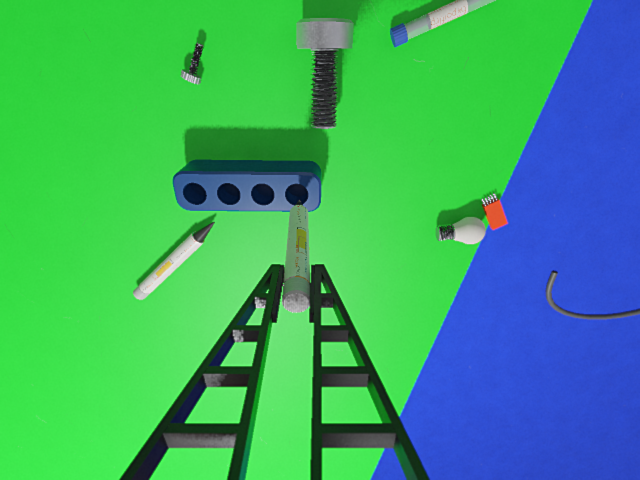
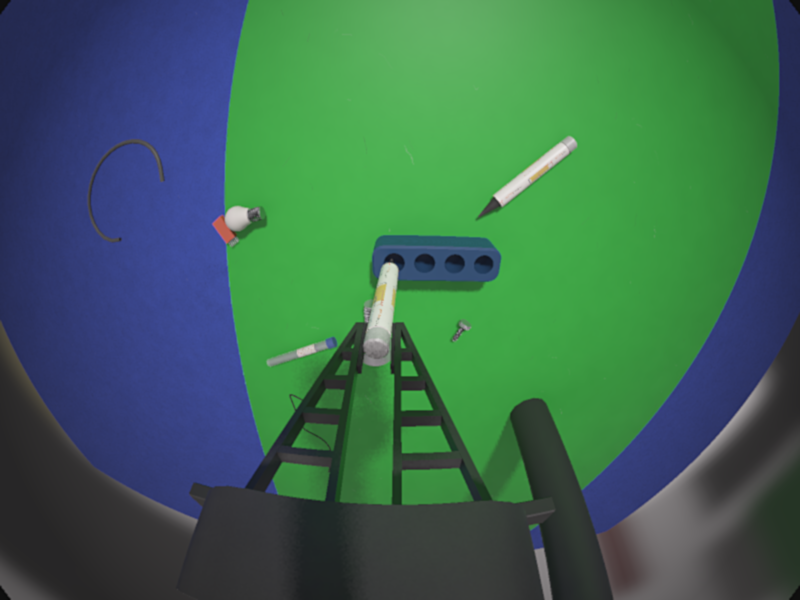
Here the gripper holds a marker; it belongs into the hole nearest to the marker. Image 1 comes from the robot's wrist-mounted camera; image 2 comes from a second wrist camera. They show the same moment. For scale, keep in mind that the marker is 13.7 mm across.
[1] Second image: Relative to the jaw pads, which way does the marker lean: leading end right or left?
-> right
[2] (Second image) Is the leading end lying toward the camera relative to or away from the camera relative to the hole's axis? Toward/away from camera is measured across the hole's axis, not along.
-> toward
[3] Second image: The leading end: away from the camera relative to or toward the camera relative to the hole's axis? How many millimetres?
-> 3.8 mm toward
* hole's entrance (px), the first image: [296, 194]
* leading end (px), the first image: [299, 200]
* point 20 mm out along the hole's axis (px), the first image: [295, 204]
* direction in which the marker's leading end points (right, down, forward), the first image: [-0.04, -0.49, 0.87]
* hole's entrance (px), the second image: [394, 263]
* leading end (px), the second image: [391, 259]
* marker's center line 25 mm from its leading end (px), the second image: [389, 271]
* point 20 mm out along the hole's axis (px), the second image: [393, 272]
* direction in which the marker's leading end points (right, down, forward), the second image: [0.04, -0.49, 0.87]
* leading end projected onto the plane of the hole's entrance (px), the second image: [391, 258]
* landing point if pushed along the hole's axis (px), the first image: [299, 199]
